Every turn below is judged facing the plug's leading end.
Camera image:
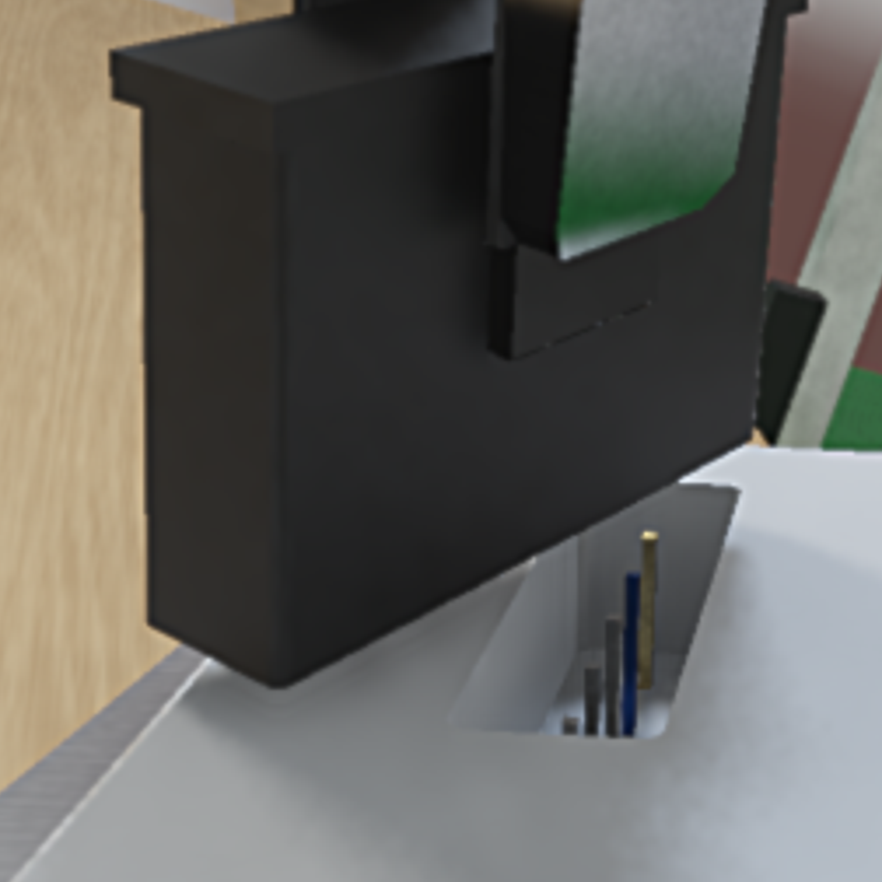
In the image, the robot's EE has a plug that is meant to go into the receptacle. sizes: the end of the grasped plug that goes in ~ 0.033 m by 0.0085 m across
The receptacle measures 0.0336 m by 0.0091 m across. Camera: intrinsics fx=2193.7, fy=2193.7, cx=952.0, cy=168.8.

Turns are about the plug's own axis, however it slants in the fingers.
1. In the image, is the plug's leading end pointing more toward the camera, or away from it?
away
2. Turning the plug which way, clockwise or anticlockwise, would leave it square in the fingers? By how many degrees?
0.0°
